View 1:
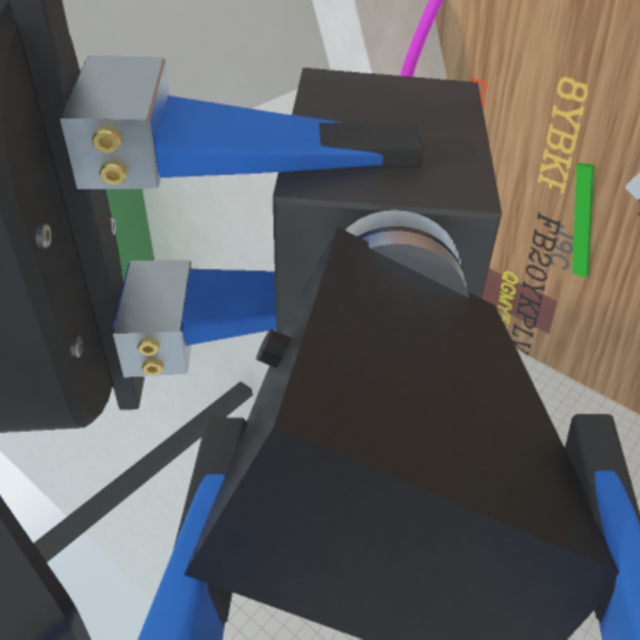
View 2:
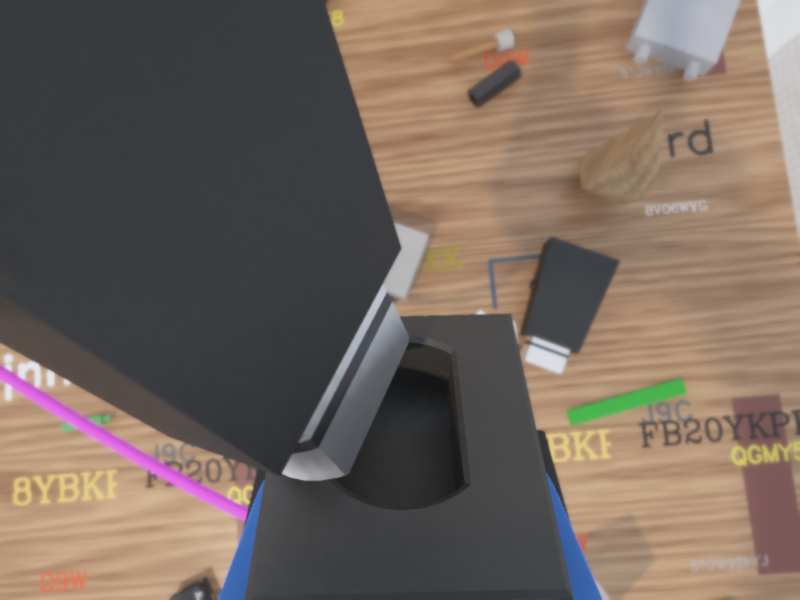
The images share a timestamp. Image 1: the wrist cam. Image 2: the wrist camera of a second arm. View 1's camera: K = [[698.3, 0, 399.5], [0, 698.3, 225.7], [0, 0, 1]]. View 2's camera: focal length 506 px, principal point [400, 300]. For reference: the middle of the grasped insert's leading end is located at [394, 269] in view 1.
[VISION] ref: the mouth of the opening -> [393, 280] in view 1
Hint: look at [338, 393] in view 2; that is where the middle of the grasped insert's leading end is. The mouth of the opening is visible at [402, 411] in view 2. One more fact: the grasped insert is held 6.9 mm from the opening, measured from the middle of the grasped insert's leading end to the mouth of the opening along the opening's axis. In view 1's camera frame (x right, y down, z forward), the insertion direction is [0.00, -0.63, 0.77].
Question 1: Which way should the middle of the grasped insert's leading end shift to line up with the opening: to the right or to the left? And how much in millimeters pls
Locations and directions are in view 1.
left, 0.2 mm
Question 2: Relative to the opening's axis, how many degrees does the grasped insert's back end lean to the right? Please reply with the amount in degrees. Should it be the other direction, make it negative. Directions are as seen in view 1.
+1.3
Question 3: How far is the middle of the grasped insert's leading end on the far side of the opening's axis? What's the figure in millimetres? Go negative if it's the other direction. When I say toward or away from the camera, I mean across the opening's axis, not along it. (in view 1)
-10.2
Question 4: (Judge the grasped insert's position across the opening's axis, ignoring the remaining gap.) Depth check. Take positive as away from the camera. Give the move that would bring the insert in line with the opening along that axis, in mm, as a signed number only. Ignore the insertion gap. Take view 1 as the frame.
+10.2
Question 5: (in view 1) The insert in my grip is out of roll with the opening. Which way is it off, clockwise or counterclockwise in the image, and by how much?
Clockwise, by 24.4°.
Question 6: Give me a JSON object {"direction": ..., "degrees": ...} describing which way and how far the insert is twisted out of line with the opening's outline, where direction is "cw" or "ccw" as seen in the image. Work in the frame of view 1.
{"direction": "cw", "degrees": 24.4}
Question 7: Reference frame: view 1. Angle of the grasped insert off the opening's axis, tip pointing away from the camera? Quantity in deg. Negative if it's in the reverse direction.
+16.7
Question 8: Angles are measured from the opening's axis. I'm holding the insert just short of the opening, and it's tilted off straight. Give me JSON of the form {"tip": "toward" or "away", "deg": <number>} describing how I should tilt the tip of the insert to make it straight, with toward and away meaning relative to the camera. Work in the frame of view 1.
{"tip": "toward", "deg": 16.7}
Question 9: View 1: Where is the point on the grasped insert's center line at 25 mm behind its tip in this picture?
[396, 328]
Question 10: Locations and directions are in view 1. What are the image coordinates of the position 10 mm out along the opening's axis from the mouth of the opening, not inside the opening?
[392, 311]
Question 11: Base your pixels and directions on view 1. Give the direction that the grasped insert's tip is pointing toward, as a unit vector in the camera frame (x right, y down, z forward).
[-0.03, -0.39, 0.92]
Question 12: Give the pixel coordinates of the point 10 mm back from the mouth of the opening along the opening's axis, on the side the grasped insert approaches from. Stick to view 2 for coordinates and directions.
[401, 378]
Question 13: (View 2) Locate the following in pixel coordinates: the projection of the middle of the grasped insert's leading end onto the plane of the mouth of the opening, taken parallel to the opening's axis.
[342, 416]
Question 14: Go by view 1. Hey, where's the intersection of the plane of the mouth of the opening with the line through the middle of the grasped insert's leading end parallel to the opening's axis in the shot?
[394, 248]
